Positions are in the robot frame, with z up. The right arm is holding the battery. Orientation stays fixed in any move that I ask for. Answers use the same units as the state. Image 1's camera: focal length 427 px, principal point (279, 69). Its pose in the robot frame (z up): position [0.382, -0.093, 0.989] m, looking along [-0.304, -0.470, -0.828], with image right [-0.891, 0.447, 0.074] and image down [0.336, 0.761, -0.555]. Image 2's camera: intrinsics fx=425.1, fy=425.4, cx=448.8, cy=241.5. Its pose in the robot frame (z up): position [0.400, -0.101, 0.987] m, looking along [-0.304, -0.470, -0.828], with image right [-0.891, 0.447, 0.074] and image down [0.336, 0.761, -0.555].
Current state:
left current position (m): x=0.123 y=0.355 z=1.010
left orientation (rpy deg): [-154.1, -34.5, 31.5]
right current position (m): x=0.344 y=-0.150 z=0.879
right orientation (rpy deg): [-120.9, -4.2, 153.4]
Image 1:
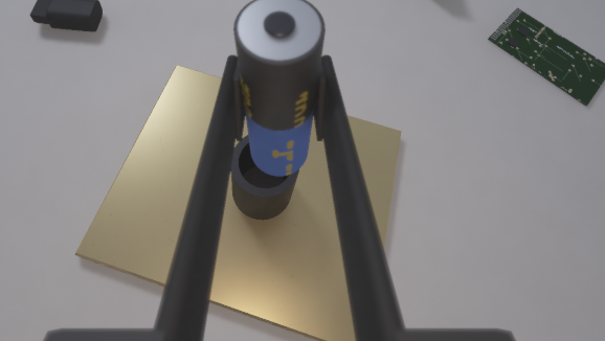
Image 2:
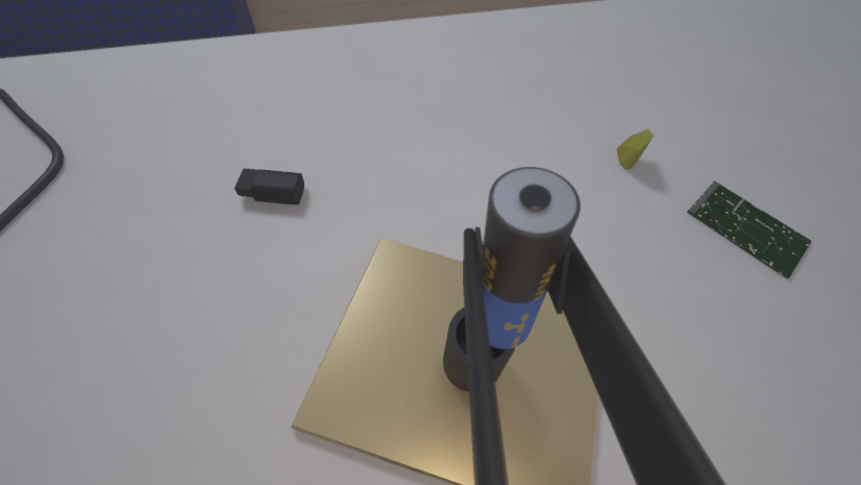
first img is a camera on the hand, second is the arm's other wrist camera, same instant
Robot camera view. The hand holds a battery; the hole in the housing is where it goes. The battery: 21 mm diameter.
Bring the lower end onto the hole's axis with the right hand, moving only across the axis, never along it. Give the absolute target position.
x=0.346 y=-0.155 z=0.879
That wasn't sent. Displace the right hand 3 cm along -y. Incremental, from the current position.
x=0.000 y=-0.030 z=0.000
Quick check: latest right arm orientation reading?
[-120.9, -4.2, 153.4]
